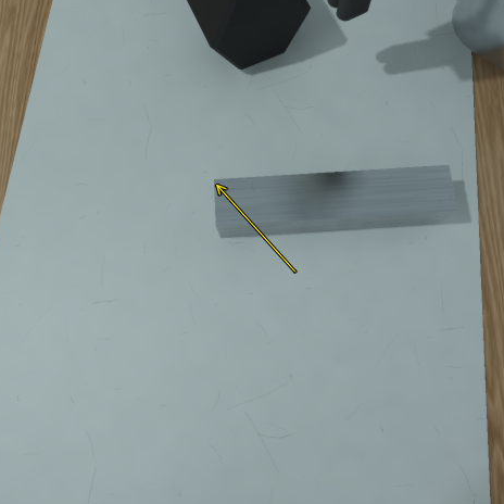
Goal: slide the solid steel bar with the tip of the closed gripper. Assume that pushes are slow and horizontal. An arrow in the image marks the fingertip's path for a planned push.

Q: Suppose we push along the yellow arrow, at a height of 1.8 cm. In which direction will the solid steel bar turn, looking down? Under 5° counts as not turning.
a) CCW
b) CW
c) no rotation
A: b
